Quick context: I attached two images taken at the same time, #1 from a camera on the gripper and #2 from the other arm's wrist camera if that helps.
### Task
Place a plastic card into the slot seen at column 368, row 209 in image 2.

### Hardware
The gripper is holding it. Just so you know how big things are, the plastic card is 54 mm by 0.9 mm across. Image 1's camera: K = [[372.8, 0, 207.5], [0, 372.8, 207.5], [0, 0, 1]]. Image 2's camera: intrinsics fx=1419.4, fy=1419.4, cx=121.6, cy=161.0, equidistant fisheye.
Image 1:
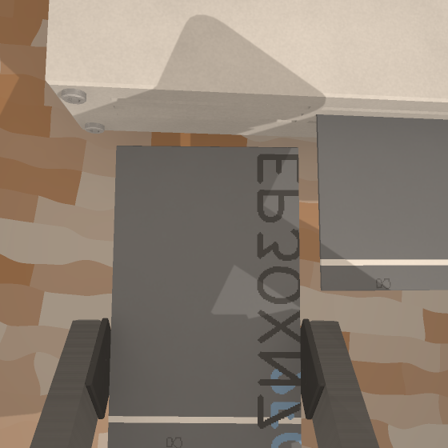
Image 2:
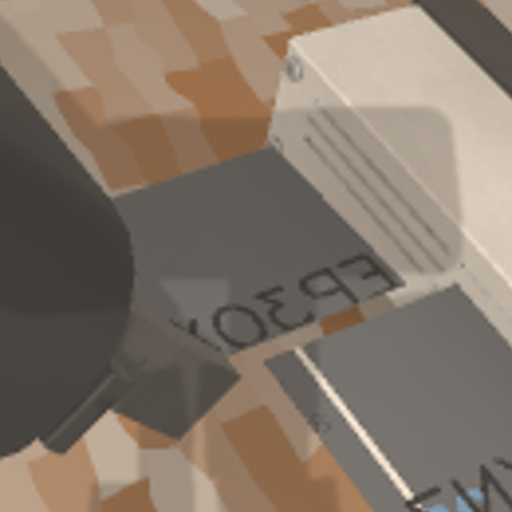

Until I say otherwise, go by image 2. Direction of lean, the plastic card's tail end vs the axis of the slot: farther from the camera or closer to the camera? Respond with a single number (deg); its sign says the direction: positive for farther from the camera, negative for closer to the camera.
1

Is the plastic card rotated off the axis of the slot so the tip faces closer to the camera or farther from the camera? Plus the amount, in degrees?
closer, 1°

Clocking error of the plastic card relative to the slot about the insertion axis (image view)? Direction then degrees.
CCW 5 deg

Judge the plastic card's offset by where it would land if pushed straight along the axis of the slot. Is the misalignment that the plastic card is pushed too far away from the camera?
No

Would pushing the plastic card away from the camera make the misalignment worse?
No

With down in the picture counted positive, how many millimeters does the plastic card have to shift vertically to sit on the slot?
1.9 mm

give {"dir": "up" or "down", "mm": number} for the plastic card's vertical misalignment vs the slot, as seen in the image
{"dir": "up", "mm": 1.9}

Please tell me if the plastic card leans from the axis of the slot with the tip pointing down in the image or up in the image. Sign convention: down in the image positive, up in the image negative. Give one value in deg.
-1

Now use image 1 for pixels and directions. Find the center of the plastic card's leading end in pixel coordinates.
(207, 146)

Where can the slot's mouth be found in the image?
(208, 118)

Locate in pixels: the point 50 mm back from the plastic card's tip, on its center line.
(205, 318)

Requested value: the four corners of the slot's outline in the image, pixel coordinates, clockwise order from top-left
(117, 113), (296, 120), (294, 122), (118, 115)

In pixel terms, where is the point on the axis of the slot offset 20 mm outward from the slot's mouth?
(208, 182)

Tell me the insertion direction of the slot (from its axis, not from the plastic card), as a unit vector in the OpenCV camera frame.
[0.00, -0.99, 0.10]

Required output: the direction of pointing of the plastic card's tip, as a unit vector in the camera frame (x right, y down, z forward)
[0.01, -1.00, 0.08]

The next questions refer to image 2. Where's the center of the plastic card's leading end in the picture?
(336, 212)

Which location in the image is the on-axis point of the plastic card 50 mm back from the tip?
(150, 279)

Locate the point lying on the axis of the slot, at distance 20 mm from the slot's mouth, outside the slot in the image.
(299, 233)

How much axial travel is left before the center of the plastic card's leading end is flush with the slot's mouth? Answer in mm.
9.6 mm

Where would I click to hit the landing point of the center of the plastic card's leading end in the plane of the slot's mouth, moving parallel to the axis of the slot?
(369, 200)

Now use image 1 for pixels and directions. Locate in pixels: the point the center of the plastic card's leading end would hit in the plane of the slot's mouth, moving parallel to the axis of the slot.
(207, 115)

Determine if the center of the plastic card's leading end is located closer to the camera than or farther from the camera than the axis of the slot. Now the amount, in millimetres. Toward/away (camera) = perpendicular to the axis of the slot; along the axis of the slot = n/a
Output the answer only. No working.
closer, 2.5 mm

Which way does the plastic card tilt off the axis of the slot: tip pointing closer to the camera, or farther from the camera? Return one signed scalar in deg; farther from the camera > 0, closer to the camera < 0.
-1

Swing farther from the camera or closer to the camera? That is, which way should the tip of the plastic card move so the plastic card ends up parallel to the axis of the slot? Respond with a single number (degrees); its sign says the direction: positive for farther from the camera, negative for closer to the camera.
1
